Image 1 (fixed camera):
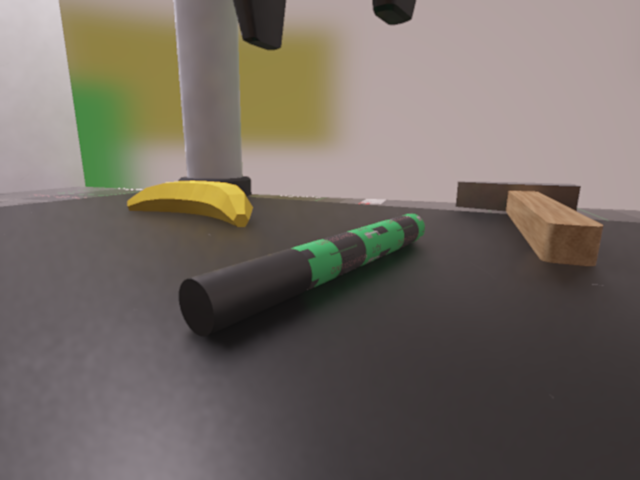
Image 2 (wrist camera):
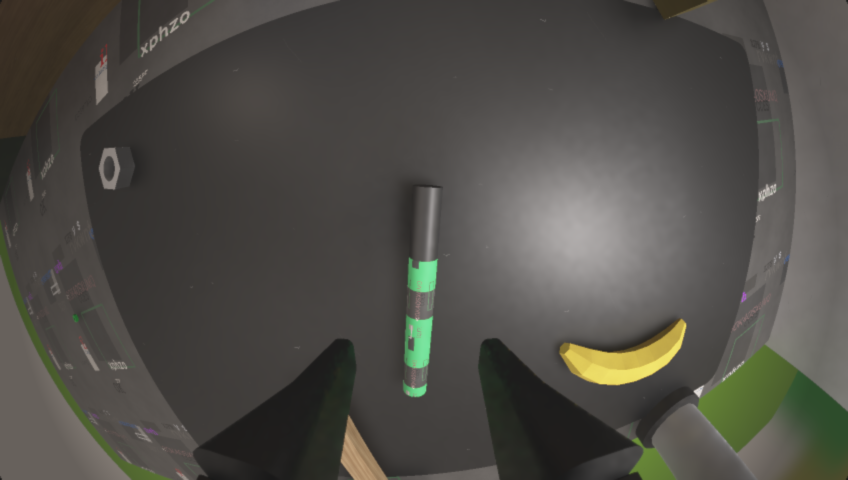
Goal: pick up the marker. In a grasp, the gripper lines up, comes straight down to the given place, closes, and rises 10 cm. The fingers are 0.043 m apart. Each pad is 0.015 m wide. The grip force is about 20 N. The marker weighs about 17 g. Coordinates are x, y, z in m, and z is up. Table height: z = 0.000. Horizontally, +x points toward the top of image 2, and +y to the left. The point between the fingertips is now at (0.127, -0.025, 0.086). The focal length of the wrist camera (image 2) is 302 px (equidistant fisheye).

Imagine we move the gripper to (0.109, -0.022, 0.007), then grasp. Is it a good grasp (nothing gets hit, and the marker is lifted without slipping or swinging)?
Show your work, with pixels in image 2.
Open fingertips: (377, 300) and (448, 300)
Their height above the table: 0.007 m
Way in: clear.
The fingers overlap it by 0.009 m from their tips.
Width at the pads: 0.015 m
Once gripped, the pads press on it head-on.
Weight: about 17 g
Center of mass: (420, 303), 0.002 m horizontally from the middle of where it's gripped
The pads can hold that.
Answer: Yes.

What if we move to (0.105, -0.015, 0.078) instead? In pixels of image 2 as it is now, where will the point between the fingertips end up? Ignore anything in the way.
(393, 385)

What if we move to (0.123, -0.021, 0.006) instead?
(410, 278)

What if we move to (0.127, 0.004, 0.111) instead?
(317, 406)
